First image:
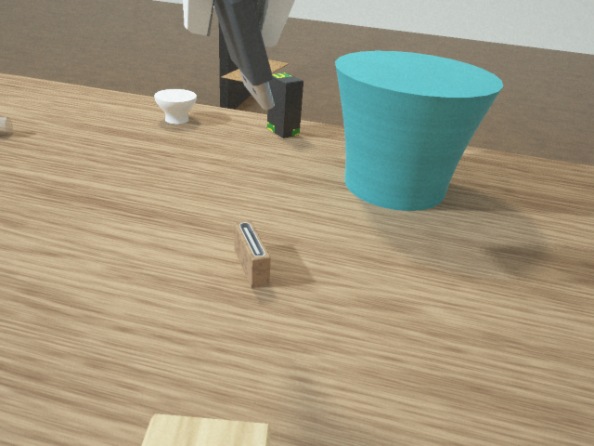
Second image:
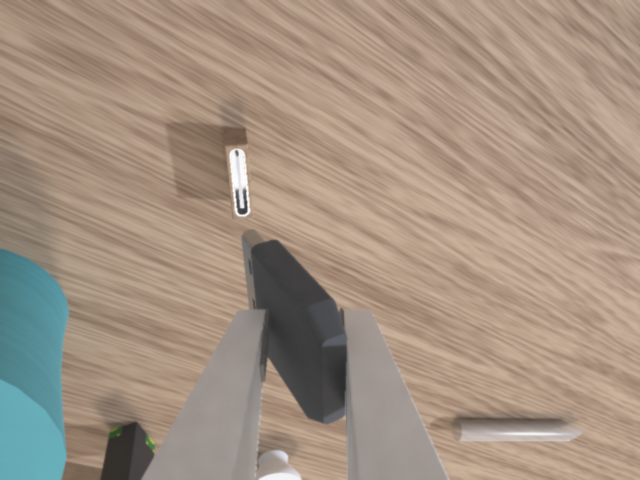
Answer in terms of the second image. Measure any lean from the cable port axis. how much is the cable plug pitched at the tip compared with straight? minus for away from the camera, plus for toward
-3°
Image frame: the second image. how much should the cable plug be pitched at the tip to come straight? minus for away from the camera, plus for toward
+3°
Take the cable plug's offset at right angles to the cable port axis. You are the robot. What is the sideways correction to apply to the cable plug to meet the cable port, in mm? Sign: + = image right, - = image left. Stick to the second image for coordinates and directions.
-1 mm
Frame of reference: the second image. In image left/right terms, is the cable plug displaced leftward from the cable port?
No
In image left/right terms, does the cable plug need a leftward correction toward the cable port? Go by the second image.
Yes
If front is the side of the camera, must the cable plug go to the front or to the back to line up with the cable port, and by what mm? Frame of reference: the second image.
To the back, 9 mm.
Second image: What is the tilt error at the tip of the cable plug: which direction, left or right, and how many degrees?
Left, 19°
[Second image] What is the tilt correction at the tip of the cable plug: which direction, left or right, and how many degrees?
Right, 19°
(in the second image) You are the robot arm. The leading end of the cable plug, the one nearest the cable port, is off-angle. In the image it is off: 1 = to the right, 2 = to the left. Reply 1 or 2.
2
